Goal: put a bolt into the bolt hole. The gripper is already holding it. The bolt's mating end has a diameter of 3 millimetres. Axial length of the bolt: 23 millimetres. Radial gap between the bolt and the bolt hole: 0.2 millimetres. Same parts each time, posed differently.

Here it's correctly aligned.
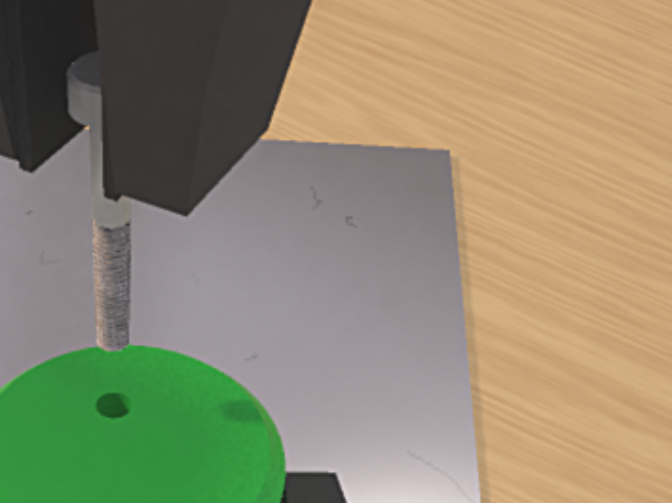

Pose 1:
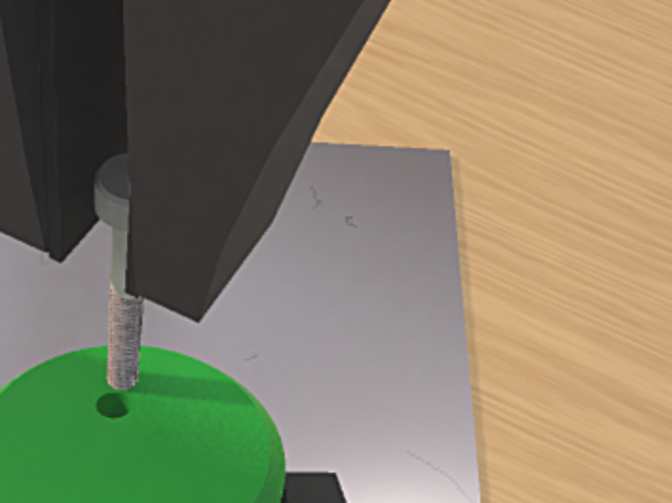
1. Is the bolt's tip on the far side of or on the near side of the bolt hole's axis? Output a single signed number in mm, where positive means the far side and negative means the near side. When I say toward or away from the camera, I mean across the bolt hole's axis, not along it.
3.3
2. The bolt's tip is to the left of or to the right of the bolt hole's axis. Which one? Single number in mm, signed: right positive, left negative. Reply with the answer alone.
0.8
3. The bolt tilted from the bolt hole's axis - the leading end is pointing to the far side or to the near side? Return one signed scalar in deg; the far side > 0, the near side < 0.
7.9
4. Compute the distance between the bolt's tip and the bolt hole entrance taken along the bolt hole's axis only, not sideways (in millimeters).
0.3 mm

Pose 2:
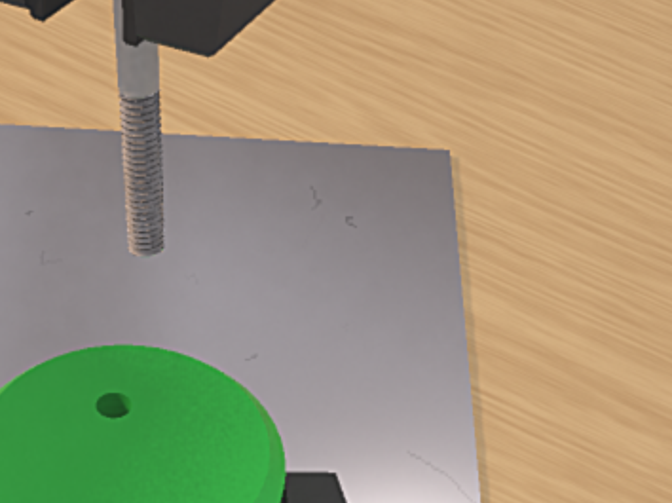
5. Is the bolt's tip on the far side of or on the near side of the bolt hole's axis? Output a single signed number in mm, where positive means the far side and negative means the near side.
1.3
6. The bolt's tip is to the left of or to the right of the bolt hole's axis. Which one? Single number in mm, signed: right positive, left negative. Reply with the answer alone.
2.8
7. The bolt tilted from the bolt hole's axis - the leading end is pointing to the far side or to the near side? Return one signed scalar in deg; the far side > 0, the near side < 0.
-6.2
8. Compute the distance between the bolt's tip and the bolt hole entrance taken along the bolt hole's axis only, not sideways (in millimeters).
16.1 mm

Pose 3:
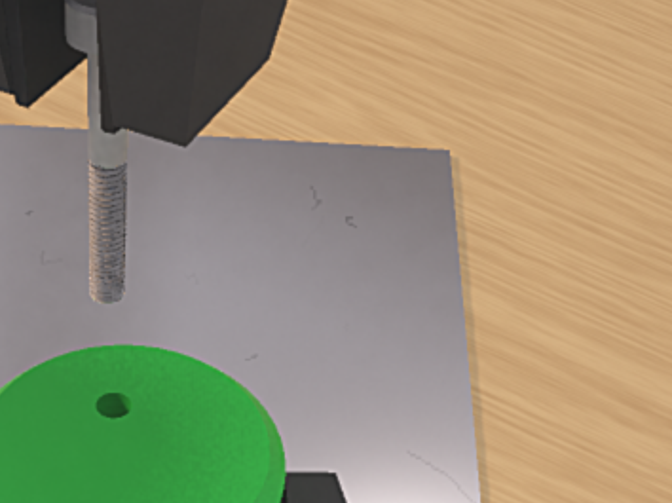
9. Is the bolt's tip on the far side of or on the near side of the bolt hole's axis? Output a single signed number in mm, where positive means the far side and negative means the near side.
2.0
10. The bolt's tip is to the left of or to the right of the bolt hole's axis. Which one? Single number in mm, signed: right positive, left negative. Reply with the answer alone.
-0.5
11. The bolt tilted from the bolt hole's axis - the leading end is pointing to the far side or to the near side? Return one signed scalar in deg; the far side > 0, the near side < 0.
-2.0
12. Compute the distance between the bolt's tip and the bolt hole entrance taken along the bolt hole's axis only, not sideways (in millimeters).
11.1 mm

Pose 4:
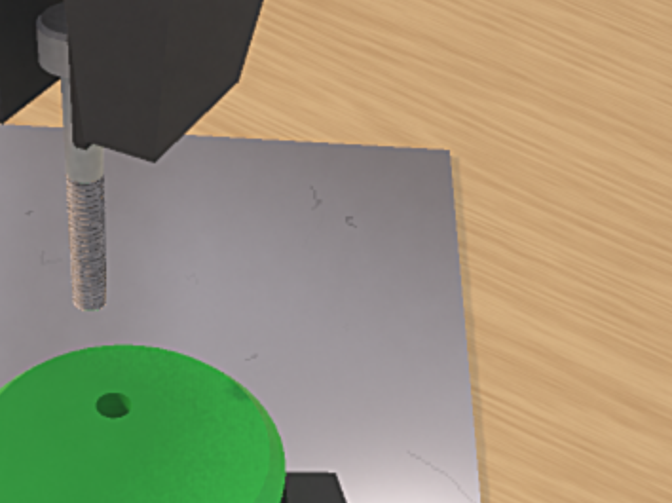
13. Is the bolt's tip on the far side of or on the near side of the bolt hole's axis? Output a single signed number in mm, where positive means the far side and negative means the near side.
3.0
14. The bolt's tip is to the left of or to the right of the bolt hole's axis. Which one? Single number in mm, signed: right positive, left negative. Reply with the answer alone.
-1.9
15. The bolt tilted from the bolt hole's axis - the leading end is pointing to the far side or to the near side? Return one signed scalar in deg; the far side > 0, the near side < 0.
0.0
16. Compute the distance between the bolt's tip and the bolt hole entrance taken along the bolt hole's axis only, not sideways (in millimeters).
9.6 mm

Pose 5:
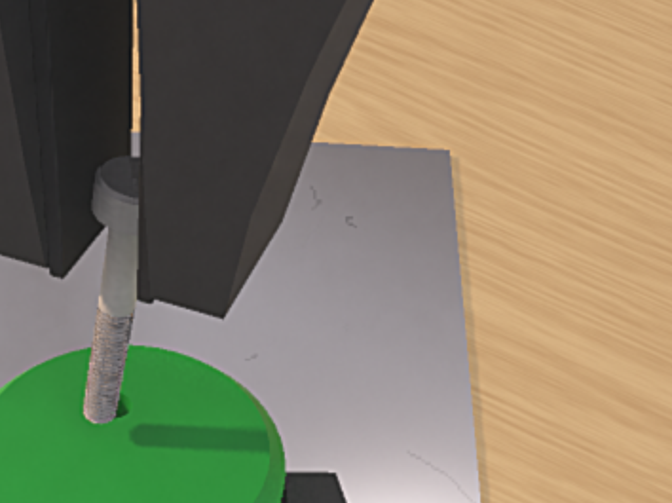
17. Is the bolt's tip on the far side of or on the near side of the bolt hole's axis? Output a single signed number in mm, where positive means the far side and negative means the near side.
-3.6
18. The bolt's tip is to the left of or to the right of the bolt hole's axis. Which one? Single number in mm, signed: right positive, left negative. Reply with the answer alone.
-1.3
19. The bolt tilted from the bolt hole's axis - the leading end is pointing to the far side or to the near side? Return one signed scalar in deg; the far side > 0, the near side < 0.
0.8
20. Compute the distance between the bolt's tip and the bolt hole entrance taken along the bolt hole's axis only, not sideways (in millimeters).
2.6 mm

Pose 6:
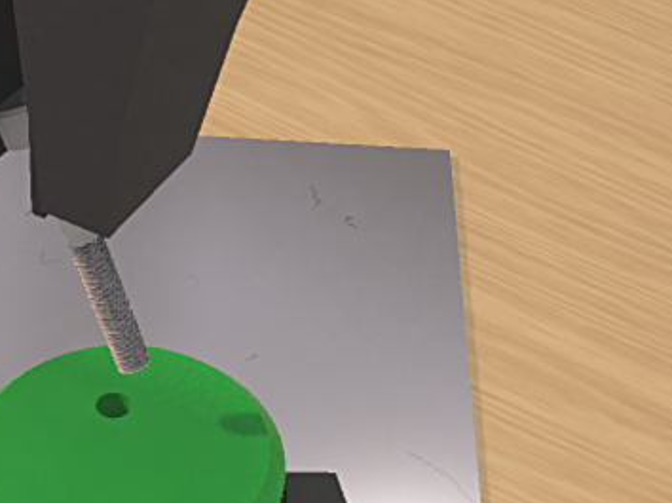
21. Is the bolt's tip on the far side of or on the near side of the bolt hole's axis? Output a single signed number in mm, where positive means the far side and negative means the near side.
-1.9
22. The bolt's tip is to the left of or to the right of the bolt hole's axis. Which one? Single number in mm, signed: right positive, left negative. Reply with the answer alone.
1.8
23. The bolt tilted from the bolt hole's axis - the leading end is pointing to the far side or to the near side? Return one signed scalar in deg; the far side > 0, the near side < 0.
-10.4
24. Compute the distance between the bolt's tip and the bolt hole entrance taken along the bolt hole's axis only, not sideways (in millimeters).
6.7 mm

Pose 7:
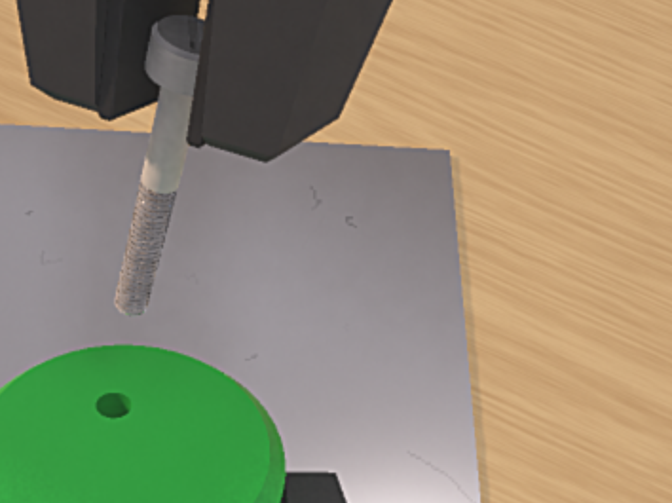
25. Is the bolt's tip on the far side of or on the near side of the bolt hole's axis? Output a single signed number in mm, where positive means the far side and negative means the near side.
2.9
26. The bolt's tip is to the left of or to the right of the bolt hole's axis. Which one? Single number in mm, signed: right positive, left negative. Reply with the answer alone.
1.5
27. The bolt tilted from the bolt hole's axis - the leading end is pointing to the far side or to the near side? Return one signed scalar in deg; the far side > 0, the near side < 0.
1.8
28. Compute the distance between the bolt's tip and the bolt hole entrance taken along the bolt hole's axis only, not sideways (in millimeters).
9.3 mm
